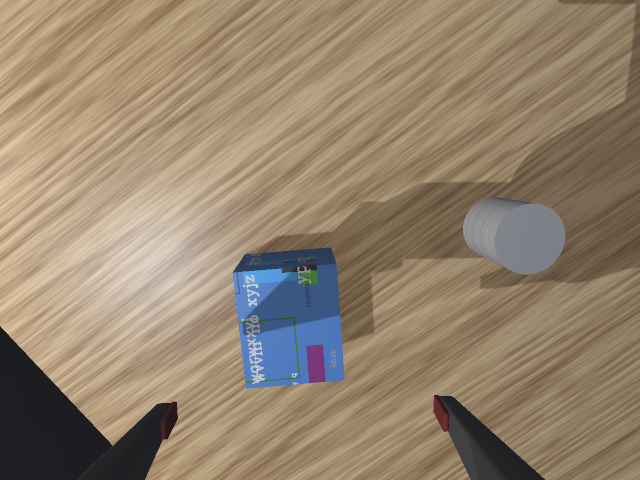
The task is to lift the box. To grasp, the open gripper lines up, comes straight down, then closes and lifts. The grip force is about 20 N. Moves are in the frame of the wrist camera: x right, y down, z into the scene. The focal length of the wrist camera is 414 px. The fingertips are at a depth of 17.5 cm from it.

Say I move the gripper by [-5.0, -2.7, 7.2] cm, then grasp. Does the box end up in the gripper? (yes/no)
no

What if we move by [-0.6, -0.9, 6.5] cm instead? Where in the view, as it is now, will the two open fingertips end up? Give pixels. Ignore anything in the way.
[206, 348] and [392, 344]

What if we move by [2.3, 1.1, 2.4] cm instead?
[244, 412] and [467, 406]
